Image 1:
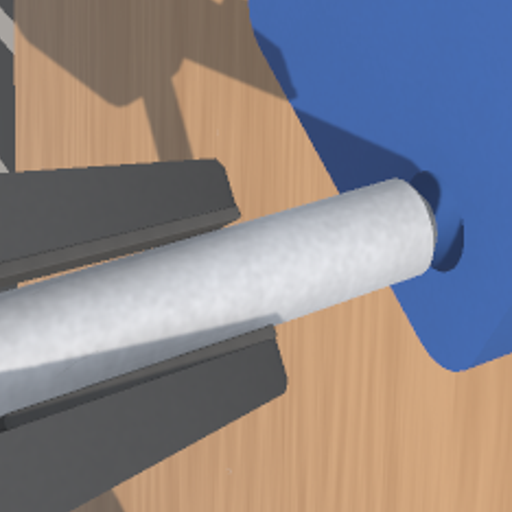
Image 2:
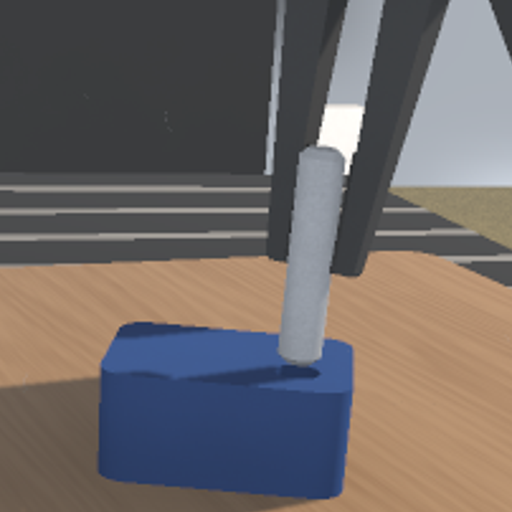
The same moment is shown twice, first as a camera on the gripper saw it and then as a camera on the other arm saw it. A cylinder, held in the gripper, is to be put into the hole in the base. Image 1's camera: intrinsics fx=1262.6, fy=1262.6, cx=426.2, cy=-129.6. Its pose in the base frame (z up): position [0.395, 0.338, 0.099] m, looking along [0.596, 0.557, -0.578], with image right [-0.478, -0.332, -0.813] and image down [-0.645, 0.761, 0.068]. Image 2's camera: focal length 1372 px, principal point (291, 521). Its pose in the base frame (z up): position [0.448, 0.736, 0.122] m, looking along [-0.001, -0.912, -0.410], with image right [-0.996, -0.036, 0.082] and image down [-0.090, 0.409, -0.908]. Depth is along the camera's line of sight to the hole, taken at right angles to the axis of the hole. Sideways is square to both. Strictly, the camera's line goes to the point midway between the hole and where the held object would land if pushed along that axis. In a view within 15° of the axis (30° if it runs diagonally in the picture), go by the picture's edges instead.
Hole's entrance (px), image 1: (433, 221)
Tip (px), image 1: (418, 222)
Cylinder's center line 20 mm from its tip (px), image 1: (245, 277)
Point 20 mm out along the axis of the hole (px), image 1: (263, 269)
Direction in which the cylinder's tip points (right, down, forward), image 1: [0.80, -0.09, 0.59]
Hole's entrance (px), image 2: (297, 371)
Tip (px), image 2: (298, 361)
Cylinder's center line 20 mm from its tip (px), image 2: (308, 274)
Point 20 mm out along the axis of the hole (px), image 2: (304, 285)
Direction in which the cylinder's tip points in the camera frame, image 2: [-0.11, 0.90, 0.42]
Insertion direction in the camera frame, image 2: [-0.08, 0.91, 0.41]
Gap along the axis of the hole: 2.3 mm
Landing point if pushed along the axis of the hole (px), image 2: (297, 370)
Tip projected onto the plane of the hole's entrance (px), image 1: (436, 217)
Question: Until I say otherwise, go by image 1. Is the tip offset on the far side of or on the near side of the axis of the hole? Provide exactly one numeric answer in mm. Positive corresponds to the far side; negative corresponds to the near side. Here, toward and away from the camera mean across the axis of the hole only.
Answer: -0.7
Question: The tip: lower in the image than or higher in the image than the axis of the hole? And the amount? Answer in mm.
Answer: 0.3 mm higher
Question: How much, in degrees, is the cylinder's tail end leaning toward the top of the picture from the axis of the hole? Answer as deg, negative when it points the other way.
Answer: -2
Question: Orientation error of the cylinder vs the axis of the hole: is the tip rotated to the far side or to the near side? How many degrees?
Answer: 0 degrees
